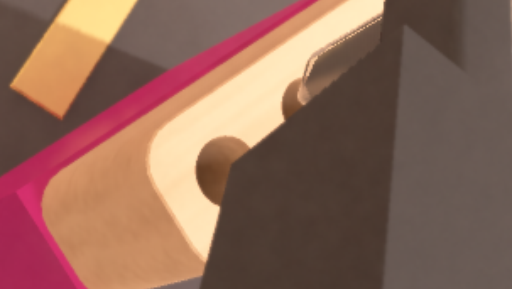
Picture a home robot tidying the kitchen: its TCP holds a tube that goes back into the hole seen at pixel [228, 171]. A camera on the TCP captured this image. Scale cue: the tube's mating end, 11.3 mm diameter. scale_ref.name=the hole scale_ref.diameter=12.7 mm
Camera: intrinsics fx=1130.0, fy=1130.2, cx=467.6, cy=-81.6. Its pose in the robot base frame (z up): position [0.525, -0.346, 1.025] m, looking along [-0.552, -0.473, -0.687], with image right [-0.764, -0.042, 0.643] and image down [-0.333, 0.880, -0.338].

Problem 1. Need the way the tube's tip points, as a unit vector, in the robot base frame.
[-0.08, 0.01, -1.00]
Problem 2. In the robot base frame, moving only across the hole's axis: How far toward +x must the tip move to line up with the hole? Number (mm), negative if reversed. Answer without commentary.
0.0
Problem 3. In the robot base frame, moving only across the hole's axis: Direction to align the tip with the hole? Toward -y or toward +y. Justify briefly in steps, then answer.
Move toward the bottom of the picture ≈ 6.9 mm, along [-0.53, 0.85, 0.00]
Move further from the camera ≈ -4.3 mm, along [-0.85, -0.53, 0.00]
y: 6.9 × 0.85 + -4.3 × -0.53 = 8.1 mm
Answer: +y
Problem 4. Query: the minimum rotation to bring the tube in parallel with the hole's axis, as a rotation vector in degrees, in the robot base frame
[-1, -4, 0]
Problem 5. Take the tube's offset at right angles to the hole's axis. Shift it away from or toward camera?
Toward
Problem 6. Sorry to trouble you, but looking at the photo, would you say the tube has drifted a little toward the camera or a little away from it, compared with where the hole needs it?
away
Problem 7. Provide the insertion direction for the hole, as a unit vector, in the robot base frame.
[0.00, 0.00, -1.00]
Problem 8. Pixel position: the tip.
(305, 96)
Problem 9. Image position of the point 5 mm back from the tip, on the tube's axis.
(320, 88)
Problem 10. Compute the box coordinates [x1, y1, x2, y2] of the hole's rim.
[195, 135, 259, 208]
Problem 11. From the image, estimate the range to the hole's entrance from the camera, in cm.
20.8 cm
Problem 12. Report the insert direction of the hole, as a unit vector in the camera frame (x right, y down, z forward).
[-0.64, 0.34, 0.69]
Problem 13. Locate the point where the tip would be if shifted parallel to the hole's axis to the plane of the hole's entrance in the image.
(234, 126)
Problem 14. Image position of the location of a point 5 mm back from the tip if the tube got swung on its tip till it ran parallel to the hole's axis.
(322, 89)
